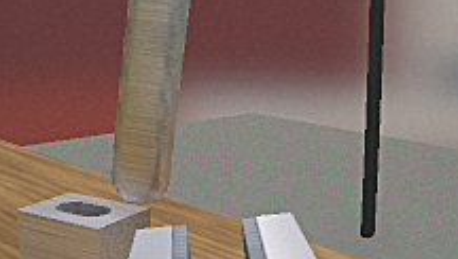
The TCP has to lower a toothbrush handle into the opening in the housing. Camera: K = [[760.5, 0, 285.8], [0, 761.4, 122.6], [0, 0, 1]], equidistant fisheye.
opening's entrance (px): (83, 209)
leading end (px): (138, 200)
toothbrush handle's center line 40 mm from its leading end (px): (156, 20)
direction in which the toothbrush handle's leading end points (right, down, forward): [-0.13, 0.98, 0.15]
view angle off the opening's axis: 74 degrees
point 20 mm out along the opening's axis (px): (79, 123)
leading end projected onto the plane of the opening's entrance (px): (139, 214)
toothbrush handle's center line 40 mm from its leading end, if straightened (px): (136, 19)
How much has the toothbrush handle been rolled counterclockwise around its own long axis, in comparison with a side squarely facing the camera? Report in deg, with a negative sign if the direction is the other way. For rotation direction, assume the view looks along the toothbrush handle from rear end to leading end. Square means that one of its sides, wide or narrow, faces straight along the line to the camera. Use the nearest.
-17
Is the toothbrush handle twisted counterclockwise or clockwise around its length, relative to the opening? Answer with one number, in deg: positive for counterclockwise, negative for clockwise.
+18
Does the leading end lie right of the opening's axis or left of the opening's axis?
right
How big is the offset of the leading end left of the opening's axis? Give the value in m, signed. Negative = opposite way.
-0.0128
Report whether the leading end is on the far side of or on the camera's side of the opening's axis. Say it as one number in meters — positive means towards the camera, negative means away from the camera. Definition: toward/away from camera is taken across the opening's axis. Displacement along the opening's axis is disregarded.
+0.0053
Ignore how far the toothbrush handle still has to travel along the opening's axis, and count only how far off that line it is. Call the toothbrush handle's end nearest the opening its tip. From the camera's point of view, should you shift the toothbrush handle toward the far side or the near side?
The far side
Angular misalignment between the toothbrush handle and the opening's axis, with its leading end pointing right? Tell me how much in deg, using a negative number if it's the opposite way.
-6
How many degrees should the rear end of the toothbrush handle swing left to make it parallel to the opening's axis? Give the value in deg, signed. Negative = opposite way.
+6
